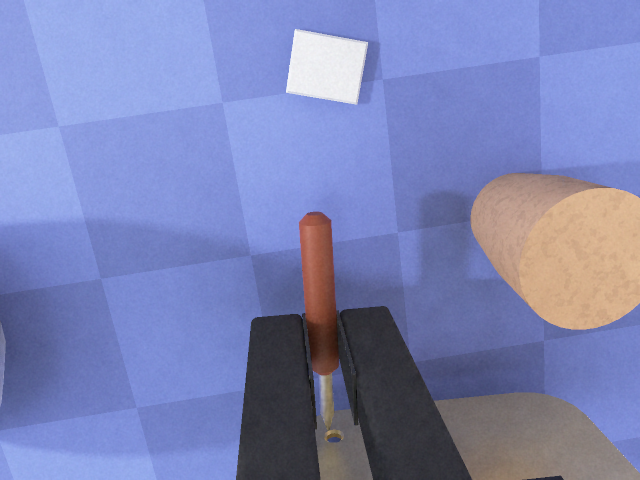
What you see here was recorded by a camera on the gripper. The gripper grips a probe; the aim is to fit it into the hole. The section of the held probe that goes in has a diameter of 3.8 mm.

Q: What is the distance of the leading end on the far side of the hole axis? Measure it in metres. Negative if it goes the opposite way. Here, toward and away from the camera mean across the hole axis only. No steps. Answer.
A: 0.0002
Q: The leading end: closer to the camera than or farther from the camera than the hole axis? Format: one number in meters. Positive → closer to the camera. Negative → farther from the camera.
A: -0.0002
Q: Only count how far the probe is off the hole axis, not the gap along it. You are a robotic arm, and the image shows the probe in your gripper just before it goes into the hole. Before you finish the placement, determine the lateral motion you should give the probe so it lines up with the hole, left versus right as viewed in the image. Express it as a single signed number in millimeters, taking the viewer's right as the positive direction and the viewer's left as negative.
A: +1.4 mm
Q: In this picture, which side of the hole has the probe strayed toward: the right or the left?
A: It has strayed toward the left.
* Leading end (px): (328, 430)
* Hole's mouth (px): (334, 436)
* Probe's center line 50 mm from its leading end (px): (317, 258)
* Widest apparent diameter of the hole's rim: 15 px
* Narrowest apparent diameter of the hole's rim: 10 px
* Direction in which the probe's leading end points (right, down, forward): [0.06, 0.95, 0.29]
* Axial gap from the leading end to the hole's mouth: 0.0018 m
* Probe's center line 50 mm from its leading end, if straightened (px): (317, 258)
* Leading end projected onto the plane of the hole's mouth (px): (328, 435)
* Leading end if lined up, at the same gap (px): (333, 430)
